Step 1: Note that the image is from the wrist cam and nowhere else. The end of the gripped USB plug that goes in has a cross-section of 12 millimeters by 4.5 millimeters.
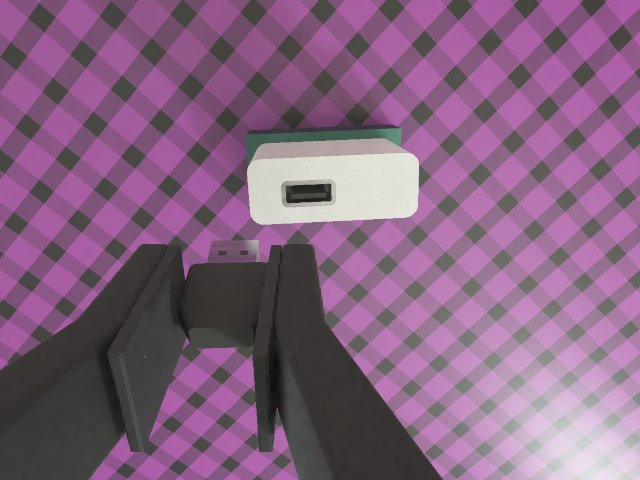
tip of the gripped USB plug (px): (236, 247)
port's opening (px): (308, 193)
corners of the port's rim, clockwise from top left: (285, 185), (331, 183), (331, 201), (286, 203)

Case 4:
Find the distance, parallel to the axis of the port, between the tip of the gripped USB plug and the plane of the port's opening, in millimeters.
Can't tell exactly from nearly end-on: probably 6 to 20 mm. A look from the side would settle it.
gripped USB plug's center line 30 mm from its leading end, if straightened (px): (219, 296)
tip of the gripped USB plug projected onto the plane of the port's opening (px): (240, 234)

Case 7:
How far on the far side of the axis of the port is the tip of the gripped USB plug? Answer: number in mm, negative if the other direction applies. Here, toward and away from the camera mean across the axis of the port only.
14

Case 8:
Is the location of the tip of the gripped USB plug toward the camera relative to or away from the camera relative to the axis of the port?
away

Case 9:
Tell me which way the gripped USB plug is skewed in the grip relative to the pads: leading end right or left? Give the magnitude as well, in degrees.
left, 2°

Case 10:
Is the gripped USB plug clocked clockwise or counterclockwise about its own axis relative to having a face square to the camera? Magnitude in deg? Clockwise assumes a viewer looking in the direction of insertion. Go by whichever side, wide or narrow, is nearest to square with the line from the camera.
counterclockwise, 12°

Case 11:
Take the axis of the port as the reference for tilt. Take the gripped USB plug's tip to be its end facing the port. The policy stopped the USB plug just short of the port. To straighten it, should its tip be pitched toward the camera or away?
Its tip should be pitched away from the camera.

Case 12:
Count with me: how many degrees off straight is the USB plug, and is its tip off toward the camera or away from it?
16 degrees, toward the camera.
